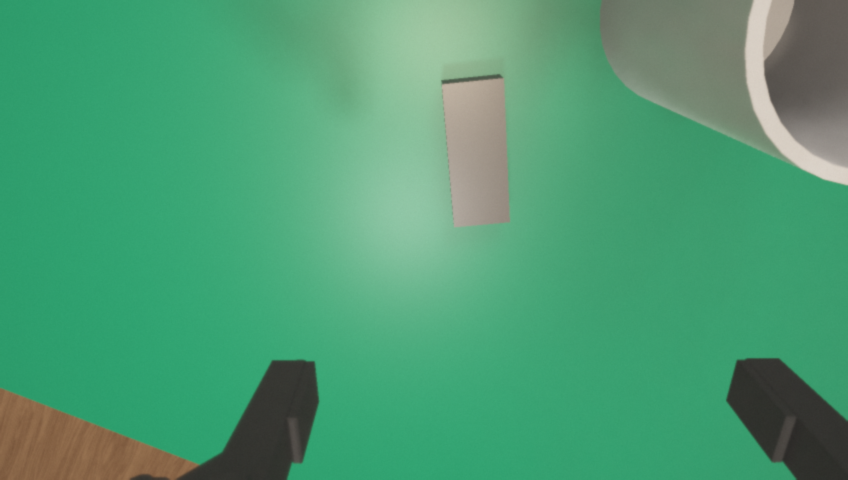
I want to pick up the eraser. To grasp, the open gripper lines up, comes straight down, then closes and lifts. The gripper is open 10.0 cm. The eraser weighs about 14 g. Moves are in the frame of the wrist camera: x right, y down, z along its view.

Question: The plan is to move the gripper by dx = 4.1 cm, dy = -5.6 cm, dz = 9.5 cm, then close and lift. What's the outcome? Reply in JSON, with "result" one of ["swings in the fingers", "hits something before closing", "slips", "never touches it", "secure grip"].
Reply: {"result": "hits something before closing"}
